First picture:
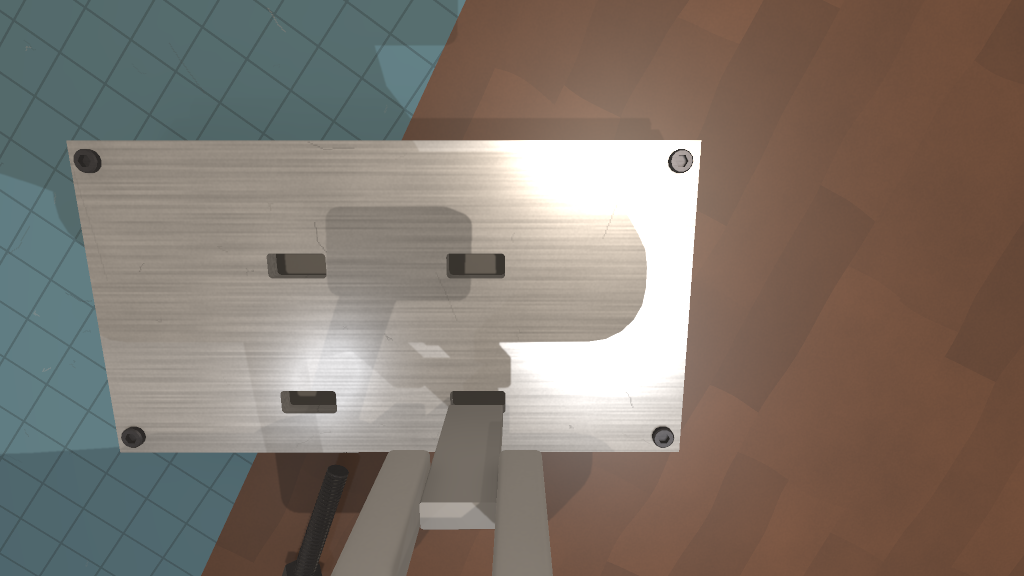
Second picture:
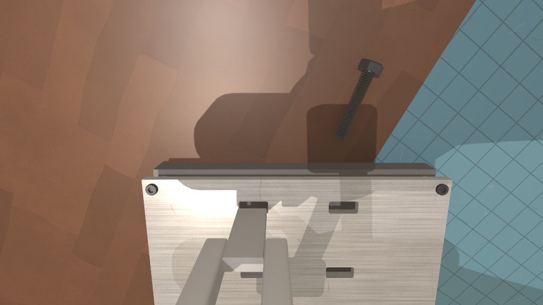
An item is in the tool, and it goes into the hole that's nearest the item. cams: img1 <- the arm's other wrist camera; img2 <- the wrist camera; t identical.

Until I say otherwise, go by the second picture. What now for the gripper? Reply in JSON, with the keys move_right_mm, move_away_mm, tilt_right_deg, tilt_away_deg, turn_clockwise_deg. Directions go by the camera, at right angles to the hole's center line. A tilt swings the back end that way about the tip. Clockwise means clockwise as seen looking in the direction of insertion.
{"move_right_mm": 0.0, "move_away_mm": 0.1, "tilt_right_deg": 0, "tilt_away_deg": 0, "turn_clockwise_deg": 0}
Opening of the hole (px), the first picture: (477, 402)
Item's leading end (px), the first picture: (475, 414)
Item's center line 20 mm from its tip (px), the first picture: (469, 449)
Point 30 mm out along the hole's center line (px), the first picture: (469, 452)
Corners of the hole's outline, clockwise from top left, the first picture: (449, 390), (505, 390), (505, 413), (450, 413)
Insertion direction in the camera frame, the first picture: [0.00, -0.21, 0.98]
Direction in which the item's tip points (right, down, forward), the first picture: [0.00, -0.21, 0.98]
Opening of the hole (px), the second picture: (253, 207)
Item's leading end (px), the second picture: (252, 213)
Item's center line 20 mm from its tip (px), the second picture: (249, 231)
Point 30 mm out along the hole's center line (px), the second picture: (248, 232)
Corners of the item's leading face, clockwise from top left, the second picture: (237, 208), (266, 208), (266, 218), (238, 218)
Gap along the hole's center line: 8.6 mm
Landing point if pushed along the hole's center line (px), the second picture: (253, 207)
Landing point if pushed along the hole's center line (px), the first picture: (477, 402)
